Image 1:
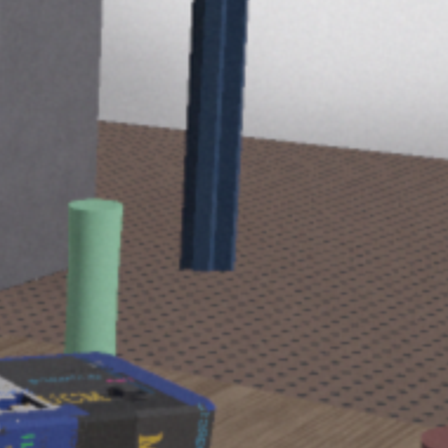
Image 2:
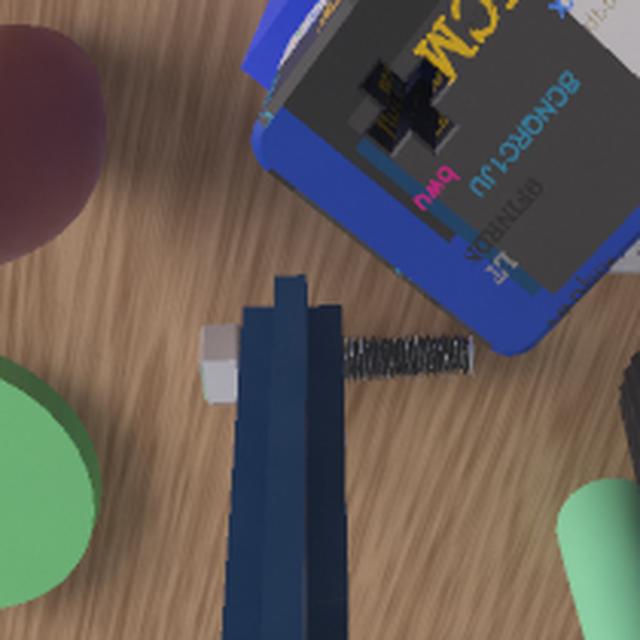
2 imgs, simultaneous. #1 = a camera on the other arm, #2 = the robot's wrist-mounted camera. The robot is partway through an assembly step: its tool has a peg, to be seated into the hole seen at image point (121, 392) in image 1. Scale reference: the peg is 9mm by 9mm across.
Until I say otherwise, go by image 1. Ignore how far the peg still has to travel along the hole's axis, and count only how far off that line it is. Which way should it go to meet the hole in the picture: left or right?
Left

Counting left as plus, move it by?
12 mm
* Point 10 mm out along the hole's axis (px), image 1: [128, 336]

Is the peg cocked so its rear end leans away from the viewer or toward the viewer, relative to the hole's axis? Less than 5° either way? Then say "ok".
Away

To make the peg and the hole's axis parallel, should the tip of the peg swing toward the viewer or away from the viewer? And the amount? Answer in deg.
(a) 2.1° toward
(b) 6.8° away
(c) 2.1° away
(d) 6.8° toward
b
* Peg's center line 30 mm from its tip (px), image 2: [289, 528]
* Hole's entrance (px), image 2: [408, 107]

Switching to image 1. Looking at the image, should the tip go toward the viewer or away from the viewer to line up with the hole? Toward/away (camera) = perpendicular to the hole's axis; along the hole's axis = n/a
Toward

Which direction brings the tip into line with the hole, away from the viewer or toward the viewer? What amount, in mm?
Toward, 10 mm
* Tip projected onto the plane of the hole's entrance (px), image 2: [319, 227]
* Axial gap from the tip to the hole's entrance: 21 mm
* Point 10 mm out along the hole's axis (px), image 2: [400, 145]
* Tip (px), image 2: [293, 319]

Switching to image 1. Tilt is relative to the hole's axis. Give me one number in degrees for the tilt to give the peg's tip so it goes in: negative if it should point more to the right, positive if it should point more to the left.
+4.9°

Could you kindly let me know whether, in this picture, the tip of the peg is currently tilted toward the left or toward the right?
The tip is tilted toward the right.
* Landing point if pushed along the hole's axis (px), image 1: [190, 386]
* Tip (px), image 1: [206, 269]

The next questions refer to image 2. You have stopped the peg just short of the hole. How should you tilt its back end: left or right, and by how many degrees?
Left, 7.5°

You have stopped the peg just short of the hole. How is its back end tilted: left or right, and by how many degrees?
Right, 7.5°
